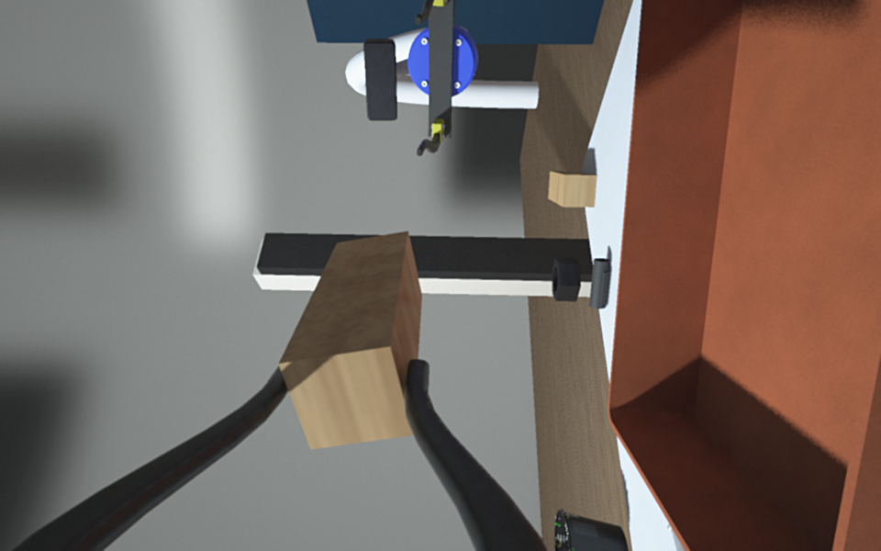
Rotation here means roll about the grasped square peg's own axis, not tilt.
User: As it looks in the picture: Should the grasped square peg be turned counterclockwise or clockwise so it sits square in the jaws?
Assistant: Clockwise
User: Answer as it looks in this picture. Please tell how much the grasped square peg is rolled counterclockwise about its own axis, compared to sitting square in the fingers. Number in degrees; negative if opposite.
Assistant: 10
